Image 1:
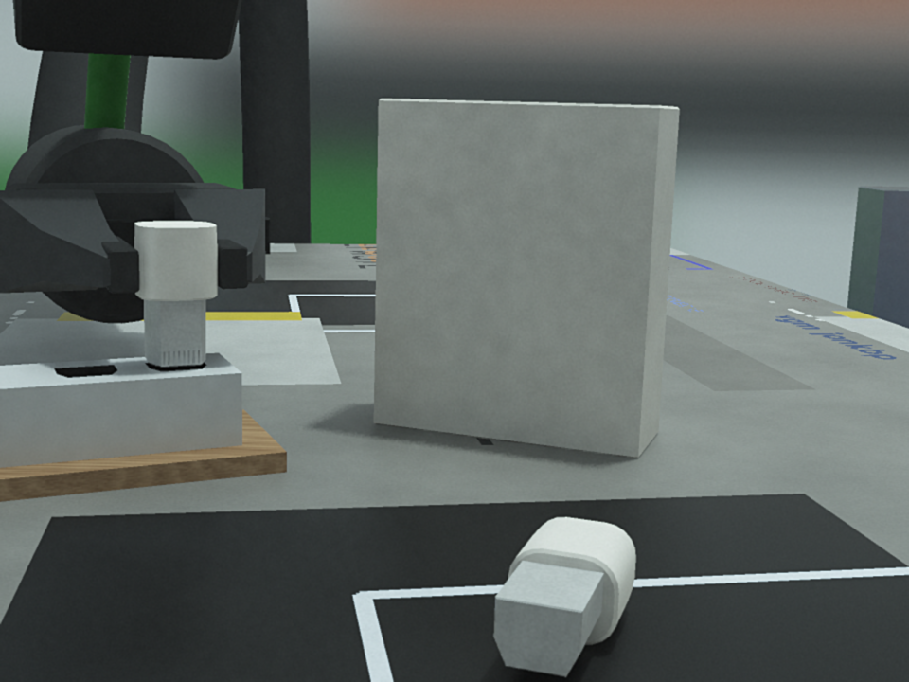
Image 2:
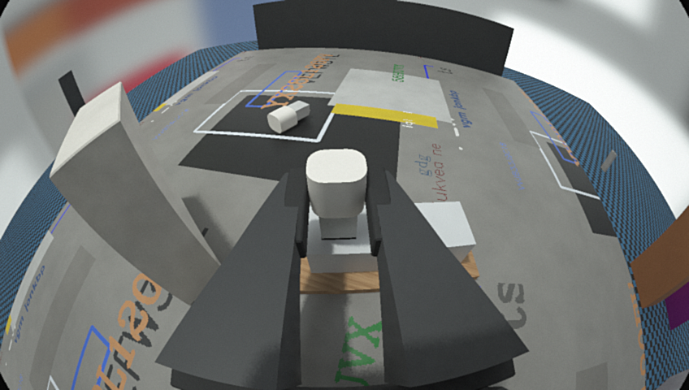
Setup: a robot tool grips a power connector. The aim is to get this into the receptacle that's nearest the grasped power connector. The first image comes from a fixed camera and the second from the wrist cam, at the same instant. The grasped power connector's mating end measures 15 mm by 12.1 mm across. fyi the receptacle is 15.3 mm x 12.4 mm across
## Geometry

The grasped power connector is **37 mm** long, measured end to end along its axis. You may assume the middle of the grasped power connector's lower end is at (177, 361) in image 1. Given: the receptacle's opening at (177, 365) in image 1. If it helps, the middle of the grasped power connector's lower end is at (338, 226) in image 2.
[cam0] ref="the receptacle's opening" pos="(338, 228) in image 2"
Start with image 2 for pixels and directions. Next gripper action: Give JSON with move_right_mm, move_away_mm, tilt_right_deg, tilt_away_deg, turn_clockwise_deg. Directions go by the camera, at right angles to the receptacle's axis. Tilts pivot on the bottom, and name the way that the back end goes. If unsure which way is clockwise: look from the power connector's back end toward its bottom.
{"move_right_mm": -0.1, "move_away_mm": 0.1, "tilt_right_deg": 0, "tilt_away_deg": 0, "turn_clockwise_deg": 0}
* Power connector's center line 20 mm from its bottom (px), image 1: (176, 287)
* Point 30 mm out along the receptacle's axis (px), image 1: (175, 254)
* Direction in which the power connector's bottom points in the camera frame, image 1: [-0.04, 0.98, 0.19]
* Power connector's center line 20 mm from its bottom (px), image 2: (337, 197)
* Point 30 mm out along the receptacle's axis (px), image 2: (337, 180)
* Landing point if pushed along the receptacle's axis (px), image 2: (338, 228)
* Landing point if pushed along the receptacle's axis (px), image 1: (177, 365)
